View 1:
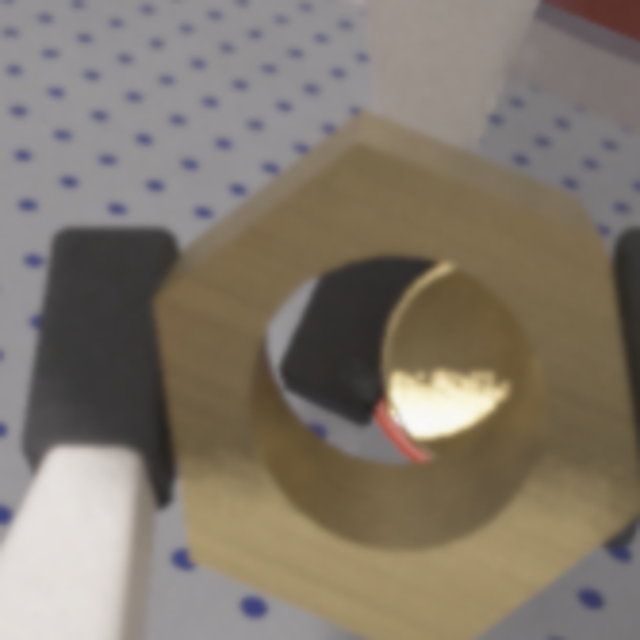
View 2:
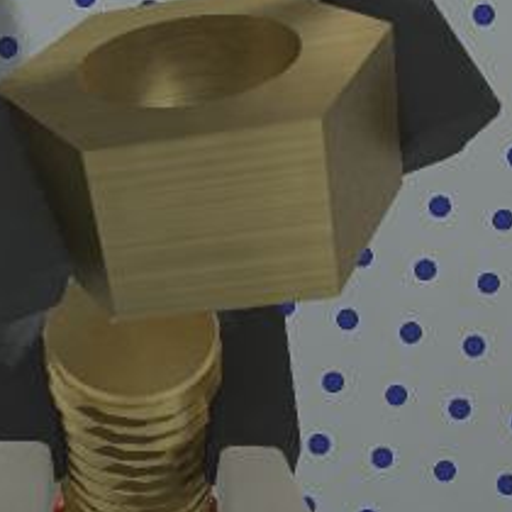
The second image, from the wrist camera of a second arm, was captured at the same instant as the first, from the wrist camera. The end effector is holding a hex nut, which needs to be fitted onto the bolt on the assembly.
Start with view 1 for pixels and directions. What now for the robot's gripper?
Swing the hex nut's rear end 16 deg toward the top of the picture, pivoting on its leading end. Shift the hex nut 6 mm to the right and 2 mm toward the bottom of the picture. Then slide it straight on.
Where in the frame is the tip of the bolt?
(489,365)
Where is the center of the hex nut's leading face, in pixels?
(395,334)
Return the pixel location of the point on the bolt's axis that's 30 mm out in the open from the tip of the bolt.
(504,375)
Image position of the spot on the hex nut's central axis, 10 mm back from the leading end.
(396,383)
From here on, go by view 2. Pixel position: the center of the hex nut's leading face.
(210,212)
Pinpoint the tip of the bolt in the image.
(131,324)
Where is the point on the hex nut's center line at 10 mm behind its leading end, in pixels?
(193,100)
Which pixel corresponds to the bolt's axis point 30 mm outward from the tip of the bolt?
(121,46)
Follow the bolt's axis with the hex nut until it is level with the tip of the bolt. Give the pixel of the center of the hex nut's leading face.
(206,318)
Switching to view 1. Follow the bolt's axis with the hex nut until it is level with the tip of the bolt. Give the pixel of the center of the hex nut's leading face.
(401,334)
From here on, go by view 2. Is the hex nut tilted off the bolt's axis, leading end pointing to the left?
No
